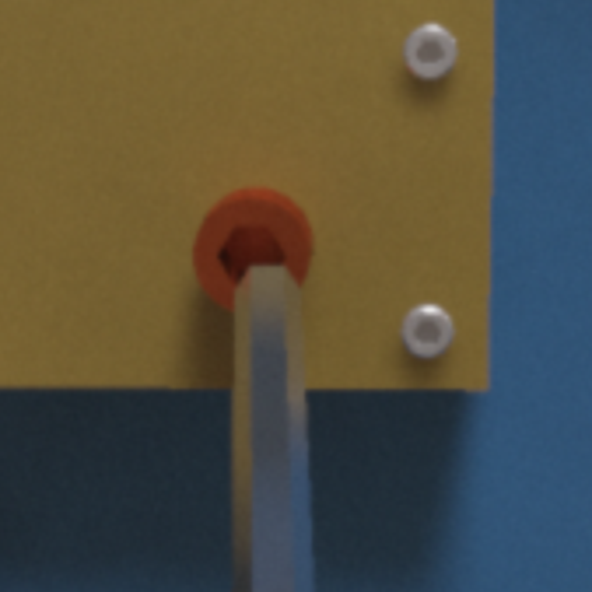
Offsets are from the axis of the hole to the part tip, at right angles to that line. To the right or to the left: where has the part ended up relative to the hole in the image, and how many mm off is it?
To the right, 1.9 mm

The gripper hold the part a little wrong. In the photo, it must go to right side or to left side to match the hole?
Left side

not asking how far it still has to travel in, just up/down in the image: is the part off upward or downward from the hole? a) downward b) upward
a

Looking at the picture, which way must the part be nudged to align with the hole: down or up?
Up

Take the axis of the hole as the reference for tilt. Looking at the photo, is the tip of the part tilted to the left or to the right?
To the left.

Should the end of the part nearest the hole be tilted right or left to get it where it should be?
right

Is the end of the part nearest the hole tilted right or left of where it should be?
left

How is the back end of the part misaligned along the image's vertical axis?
Tilted down

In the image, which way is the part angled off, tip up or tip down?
Tip up

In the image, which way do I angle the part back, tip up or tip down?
Tip down
